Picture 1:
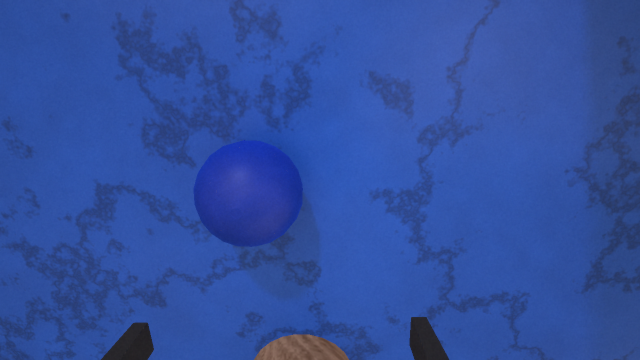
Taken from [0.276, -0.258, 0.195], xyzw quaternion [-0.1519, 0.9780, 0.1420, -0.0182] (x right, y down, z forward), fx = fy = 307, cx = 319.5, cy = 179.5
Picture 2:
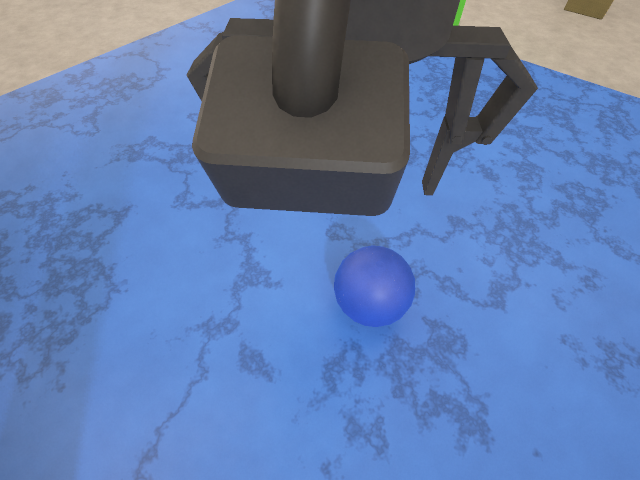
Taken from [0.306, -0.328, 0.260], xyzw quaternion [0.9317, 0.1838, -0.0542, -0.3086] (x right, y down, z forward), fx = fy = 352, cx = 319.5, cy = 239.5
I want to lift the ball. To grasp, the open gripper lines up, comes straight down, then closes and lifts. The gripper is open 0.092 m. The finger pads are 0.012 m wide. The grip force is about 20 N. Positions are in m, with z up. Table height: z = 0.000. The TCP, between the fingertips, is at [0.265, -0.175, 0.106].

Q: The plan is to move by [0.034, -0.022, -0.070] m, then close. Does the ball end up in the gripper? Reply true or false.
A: true

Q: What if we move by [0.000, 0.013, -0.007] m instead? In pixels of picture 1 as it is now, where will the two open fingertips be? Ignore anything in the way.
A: [156, 347] and [391, 343]

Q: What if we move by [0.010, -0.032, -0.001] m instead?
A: [136, 252] and [418, 245]

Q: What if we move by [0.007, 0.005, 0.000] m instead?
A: [130, 342] and [387, 337]

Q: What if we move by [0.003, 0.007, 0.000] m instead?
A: [140, 348] and [395, 343]

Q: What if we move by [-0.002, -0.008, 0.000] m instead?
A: [161, 319] and [426, 314]

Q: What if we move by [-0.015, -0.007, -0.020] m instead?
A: [215, 294] and [437, 289]
